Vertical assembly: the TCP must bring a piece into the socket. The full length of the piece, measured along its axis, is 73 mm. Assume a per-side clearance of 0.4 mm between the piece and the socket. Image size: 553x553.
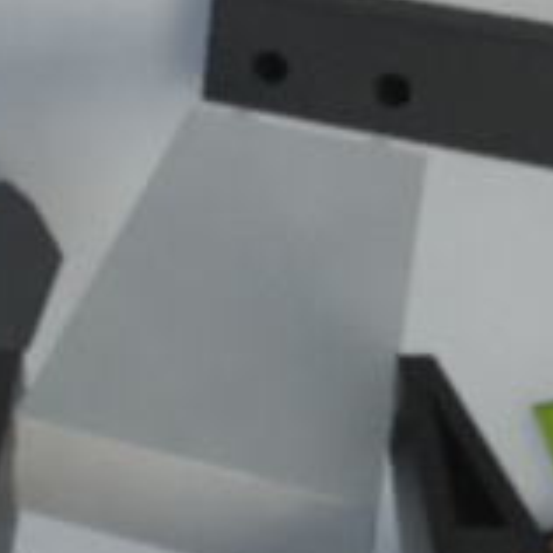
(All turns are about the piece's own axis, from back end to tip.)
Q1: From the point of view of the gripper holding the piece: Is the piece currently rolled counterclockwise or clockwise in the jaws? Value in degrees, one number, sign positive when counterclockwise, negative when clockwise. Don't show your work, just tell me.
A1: -4.6
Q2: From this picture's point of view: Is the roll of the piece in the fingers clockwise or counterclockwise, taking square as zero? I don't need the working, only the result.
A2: Clockwise
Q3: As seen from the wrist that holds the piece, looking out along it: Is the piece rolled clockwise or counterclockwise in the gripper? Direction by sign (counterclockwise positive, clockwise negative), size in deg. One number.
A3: -4.6
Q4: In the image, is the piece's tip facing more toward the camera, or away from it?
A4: Away
